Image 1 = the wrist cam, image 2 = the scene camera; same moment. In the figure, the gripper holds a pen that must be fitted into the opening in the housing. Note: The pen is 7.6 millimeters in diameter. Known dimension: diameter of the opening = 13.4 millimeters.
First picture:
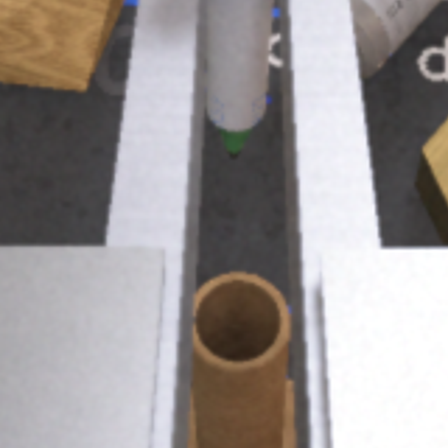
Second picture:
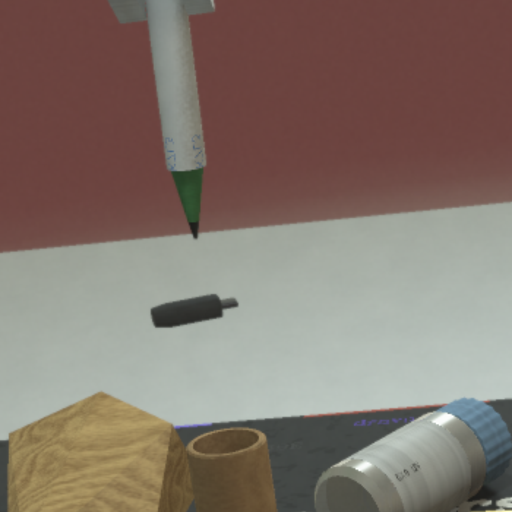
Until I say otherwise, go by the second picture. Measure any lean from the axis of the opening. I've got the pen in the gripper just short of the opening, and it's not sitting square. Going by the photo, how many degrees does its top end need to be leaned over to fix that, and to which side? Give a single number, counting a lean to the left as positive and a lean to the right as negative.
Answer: 2°
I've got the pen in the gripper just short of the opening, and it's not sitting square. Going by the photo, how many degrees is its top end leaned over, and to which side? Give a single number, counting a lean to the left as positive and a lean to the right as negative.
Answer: -2°
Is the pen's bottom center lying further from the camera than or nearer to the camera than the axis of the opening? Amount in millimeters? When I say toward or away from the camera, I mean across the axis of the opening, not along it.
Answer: Further, 7.1 mm
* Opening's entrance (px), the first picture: (237, 320)
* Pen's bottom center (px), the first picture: (233, 157)
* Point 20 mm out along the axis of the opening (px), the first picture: (237, 267)
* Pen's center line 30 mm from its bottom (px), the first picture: (238, 37)
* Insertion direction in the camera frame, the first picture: [0.01, 0.58, 0.81]
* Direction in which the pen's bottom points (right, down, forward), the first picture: [-0.02, 0.58, 0.81]
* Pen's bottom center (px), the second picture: (195, 238)
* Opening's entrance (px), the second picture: (225, 441)
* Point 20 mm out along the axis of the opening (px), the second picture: (210, 346)
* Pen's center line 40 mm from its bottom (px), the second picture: (169, 29)
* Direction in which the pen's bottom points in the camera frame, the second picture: [0.10, 0.92, 0.38]
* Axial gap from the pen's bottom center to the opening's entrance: 40.0 mm
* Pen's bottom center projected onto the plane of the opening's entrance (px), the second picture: (225, 429)
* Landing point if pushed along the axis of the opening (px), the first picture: (235, 278)
